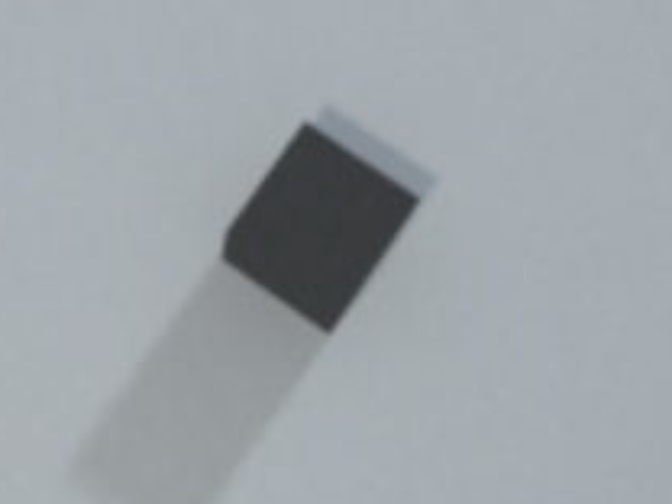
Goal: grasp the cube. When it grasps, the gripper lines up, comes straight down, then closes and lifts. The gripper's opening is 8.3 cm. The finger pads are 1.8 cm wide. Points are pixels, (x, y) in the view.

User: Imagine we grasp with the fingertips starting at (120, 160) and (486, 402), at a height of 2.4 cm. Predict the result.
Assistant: It's held firmly, and lifts cleanly.
